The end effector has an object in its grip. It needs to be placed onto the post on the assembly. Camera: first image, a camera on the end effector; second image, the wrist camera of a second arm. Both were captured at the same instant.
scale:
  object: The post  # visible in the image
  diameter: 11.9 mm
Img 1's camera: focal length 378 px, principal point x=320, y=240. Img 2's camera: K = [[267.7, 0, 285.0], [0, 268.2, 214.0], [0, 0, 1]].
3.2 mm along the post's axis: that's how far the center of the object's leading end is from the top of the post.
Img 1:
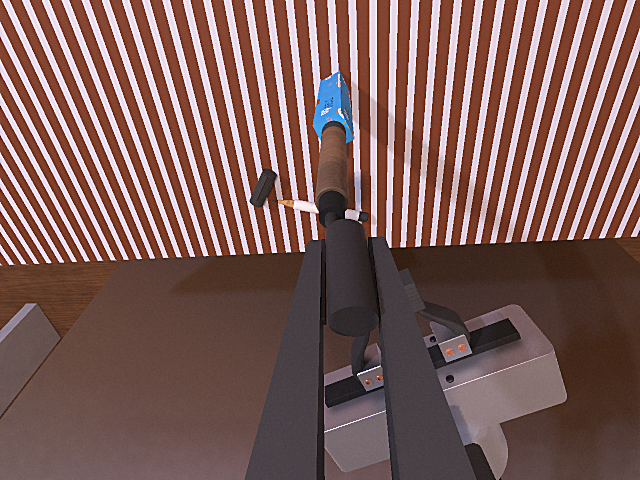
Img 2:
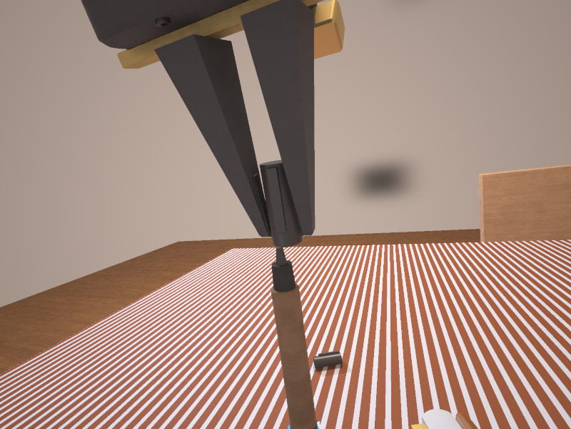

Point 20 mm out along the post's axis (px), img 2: x=274, y=209
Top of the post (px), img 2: x=279, y=247
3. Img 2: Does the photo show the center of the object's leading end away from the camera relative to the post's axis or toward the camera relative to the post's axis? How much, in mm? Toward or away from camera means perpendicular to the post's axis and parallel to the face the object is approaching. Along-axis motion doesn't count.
2.2 mm toward
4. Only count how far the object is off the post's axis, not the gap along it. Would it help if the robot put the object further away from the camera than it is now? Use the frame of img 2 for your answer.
Yes
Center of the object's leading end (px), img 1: x=345, y=233
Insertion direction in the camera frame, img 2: [0.13, 0.98, 0.14]
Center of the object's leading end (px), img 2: x=287, y=241
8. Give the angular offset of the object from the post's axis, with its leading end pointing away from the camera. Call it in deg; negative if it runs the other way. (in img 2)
9
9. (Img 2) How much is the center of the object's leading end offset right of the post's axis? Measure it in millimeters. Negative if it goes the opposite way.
4.8
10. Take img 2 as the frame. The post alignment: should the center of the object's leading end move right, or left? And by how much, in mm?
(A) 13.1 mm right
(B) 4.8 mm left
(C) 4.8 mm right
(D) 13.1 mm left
B
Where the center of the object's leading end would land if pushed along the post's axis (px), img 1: x=344, y=229
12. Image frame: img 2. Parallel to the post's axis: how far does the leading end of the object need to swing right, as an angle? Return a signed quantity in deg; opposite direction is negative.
-1
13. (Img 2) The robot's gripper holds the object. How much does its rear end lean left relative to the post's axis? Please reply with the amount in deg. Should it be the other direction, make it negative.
1
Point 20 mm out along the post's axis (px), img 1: x=330, y=261
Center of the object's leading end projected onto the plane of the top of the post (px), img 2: x=288, y=247
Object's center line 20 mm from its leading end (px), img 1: x=348, y=272
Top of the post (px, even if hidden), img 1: x=331, y=229
